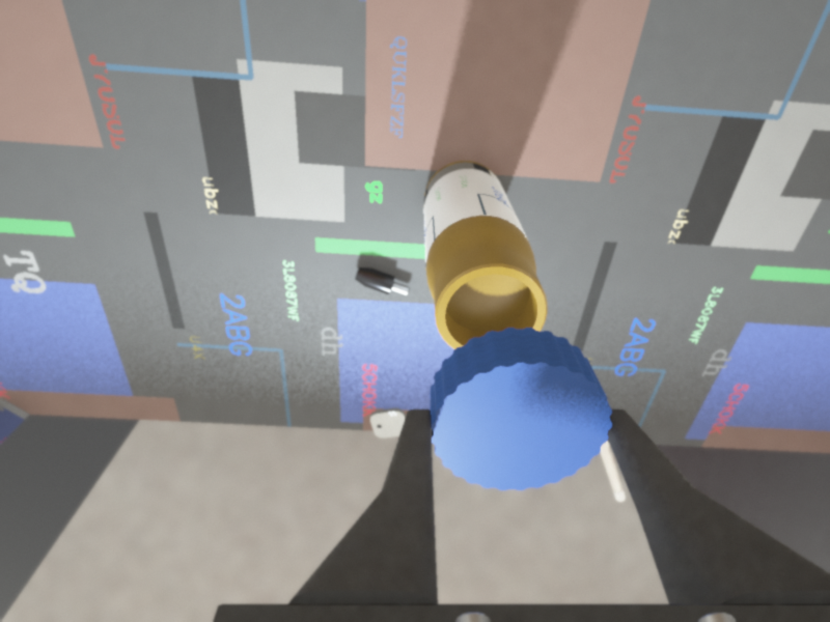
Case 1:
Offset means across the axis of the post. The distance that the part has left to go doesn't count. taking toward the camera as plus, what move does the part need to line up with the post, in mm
-1 mm
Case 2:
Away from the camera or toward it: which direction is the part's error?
Toward the camera.
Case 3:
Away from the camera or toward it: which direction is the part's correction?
Away from the camera.
